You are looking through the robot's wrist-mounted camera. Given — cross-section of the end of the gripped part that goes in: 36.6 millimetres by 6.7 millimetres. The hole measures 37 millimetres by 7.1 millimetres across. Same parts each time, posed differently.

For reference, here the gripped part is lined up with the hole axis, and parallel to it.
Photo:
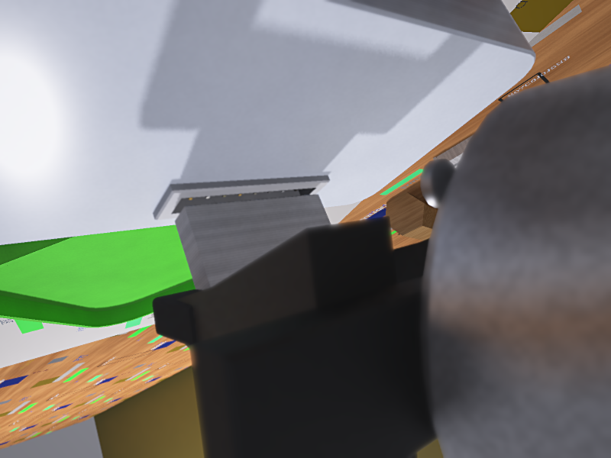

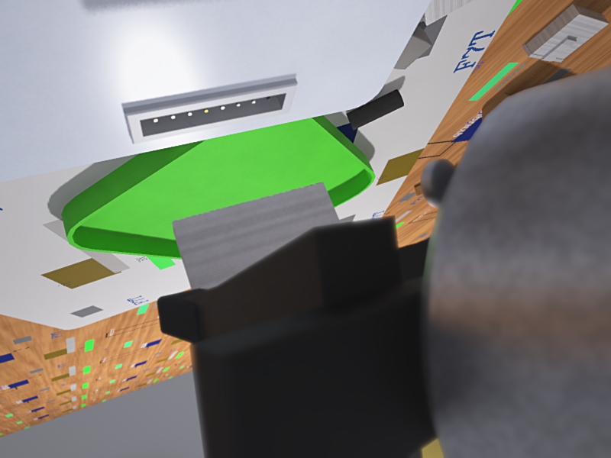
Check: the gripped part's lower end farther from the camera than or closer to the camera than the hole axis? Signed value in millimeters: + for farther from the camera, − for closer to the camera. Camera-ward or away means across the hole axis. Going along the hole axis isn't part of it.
0
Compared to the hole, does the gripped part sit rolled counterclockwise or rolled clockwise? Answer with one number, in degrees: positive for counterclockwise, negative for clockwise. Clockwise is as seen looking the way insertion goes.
0
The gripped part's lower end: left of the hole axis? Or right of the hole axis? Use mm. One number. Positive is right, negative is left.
0
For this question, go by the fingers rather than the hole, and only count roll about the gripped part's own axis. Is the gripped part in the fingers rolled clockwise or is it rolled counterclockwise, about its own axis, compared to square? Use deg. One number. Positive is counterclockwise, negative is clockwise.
21
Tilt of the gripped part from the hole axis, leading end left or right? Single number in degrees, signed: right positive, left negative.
0
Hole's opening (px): (216, 114)

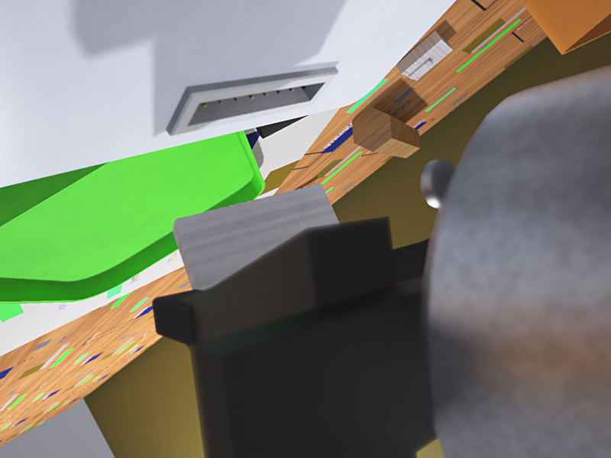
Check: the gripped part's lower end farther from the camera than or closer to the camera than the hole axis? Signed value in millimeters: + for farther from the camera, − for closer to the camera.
10
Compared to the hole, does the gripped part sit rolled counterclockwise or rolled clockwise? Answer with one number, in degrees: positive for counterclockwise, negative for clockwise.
15
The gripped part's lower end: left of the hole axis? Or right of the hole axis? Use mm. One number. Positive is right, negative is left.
-15
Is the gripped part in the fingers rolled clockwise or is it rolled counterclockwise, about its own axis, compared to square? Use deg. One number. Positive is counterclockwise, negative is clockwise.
15
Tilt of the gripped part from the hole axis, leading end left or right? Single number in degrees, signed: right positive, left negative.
9
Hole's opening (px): (263, 101)

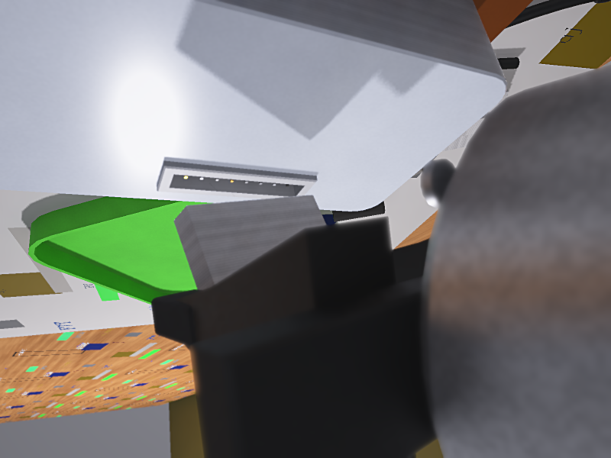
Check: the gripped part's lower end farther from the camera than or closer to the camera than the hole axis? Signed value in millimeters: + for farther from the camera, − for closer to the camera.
-15
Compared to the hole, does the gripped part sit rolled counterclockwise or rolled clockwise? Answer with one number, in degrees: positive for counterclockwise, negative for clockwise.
-13
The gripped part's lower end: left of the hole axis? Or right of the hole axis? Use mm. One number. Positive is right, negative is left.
2
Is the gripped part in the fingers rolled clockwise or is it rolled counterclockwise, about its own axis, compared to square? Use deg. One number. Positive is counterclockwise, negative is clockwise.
-5
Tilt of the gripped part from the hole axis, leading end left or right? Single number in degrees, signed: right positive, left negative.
-14
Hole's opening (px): (239, 186)

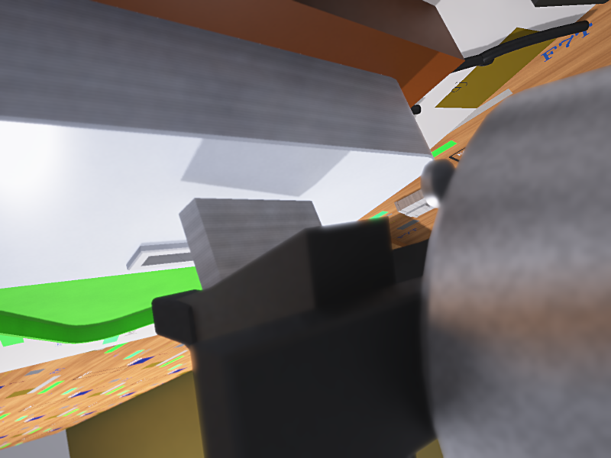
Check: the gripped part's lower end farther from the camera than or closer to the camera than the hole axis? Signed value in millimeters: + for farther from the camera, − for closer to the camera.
-30
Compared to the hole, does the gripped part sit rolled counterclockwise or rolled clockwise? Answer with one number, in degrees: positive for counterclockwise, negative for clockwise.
-8
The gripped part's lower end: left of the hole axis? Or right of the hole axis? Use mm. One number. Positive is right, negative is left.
15
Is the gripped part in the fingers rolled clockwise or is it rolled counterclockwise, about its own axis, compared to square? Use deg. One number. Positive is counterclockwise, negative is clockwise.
-11
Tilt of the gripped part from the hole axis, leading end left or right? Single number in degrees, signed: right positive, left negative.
-2
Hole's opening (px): (206, 255)

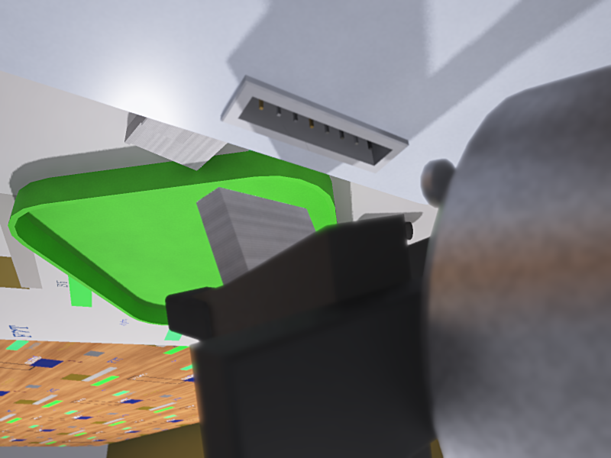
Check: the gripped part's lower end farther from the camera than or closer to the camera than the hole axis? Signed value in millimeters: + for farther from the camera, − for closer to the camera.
13
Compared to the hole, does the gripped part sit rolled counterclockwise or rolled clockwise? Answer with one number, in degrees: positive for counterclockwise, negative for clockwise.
-25
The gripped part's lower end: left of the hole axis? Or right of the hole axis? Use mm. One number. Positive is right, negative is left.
-15
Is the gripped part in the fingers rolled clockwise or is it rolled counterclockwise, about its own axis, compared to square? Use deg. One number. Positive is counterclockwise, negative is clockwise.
-25
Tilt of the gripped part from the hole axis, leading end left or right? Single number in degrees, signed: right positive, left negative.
-17
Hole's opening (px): (320, 135)

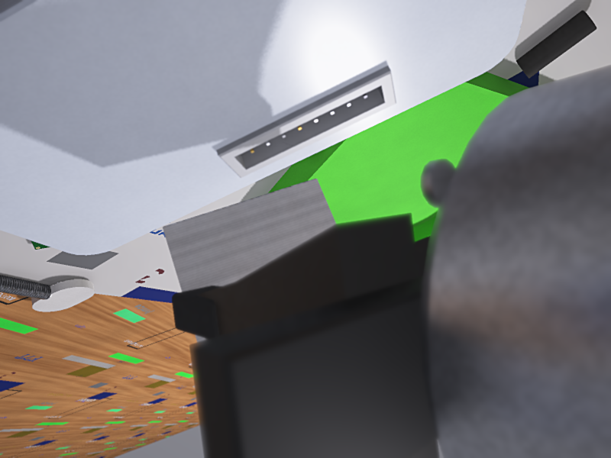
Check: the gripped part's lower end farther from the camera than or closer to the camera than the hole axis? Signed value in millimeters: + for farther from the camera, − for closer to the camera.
5
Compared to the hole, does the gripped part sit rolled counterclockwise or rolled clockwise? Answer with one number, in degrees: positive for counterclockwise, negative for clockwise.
-20
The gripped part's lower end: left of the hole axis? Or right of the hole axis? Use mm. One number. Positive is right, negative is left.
-21
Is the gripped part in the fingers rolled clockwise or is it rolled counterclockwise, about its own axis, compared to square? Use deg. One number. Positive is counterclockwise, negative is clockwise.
29
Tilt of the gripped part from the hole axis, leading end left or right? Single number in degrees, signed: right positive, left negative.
-1
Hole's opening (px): (310, 129)

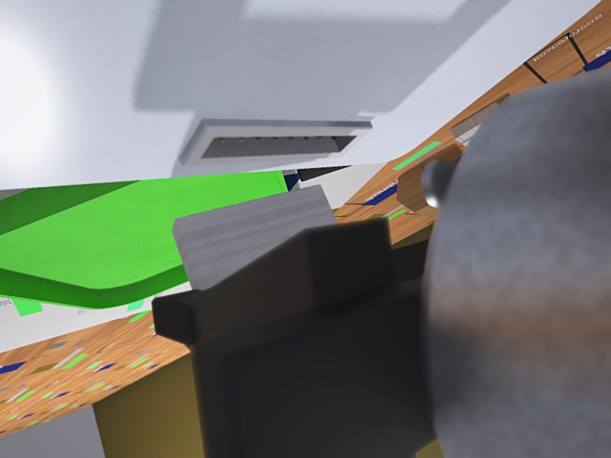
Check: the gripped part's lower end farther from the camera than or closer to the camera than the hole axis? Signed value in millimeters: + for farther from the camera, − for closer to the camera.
13
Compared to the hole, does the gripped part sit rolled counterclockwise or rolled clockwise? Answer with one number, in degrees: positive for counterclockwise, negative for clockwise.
12
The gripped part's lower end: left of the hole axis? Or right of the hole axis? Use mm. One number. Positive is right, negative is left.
-12
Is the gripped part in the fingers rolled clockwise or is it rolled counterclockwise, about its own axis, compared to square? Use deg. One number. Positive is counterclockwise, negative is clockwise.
12
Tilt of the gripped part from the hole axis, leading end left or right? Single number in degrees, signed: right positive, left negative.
-1
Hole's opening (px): (286, 146)
